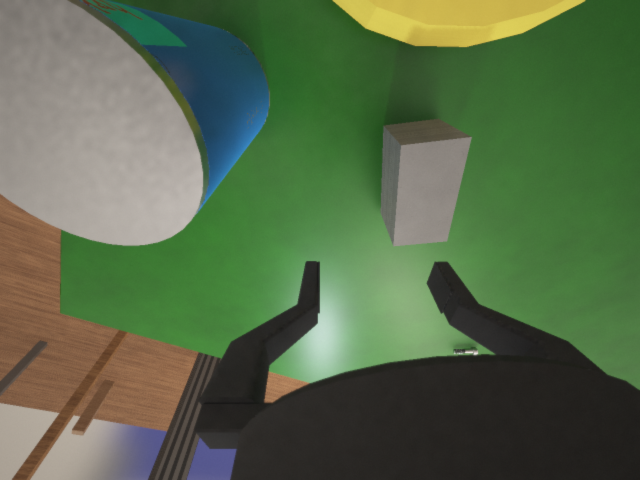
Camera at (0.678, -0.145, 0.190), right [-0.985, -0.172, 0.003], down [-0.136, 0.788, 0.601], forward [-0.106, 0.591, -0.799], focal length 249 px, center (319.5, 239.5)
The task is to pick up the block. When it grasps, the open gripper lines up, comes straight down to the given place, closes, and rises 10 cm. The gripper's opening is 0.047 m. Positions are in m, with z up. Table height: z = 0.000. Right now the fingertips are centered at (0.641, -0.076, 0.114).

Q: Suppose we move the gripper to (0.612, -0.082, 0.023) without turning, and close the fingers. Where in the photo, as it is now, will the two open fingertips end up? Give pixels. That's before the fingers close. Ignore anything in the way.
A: (361, 180) and (427, 181)

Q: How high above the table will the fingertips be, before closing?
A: 0.023 m

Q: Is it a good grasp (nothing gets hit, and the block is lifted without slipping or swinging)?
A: No.
